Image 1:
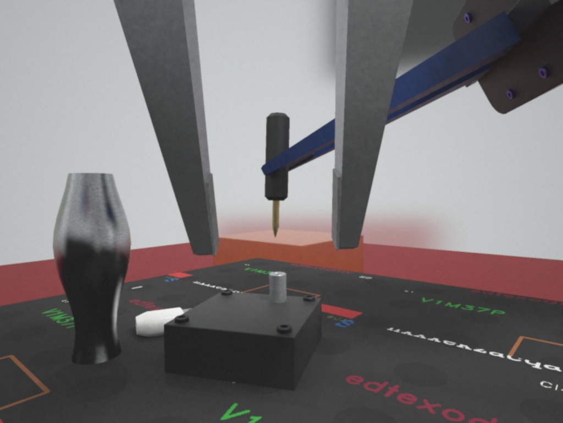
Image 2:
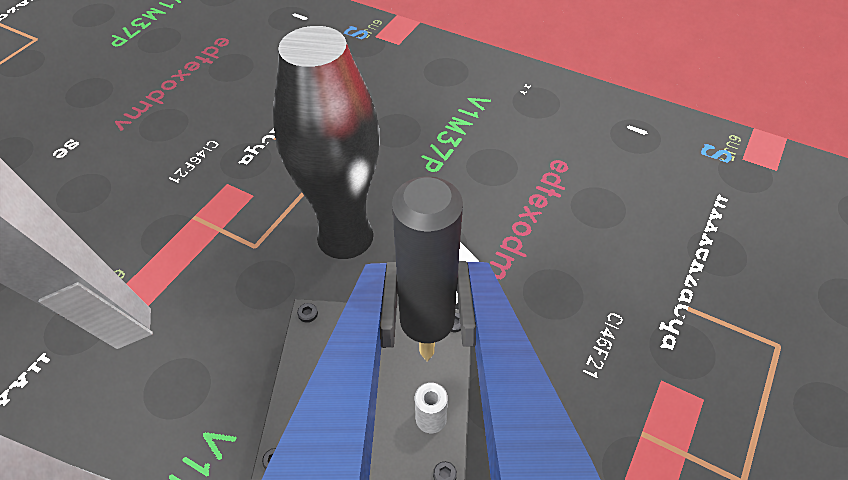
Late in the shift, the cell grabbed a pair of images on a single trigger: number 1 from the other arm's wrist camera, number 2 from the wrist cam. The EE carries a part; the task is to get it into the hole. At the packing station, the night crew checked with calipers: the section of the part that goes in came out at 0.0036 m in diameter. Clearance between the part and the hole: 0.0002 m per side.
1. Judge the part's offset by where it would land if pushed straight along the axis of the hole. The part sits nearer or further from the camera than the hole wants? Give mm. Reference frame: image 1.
Nearer, 0.7 mm.

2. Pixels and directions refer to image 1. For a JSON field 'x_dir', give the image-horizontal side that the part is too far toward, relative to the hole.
left

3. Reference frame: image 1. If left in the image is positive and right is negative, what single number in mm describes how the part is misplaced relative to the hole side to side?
+1.0 mm

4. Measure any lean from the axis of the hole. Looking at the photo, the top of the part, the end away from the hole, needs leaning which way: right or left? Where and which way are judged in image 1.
left

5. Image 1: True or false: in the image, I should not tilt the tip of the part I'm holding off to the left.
True
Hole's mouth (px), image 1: (277, 273)
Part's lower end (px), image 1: (275, 237)
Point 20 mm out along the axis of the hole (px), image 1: (277, 235)
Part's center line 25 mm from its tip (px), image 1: (276, 188)
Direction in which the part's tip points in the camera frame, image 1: [-0.02, 1.00, 0.04]
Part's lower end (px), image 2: (427, 360)
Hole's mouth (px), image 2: (431, 397)
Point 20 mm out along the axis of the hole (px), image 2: (430, 361)
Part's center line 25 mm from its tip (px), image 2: (427, 309)
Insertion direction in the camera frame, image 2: [0.01, 0.62, 0.79]
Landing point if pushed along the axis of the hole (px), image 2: (427, 394)
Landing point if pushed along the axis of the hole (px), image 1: (275, 273)
